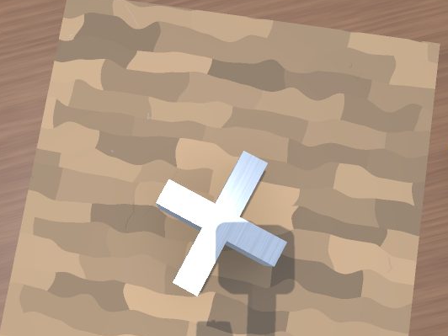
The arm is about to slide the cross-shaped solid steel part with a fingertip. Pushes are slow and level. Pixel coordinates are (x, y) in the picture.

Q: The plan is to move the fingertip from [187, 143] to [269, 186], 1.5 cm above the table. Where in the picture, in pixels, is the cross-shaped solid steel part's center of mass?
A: [218, 224]

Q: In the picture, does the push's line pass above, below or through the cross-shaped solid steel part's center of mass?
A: Above it

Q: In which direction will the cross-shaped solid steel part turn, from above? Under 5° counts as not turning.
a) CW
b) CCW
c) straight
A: a
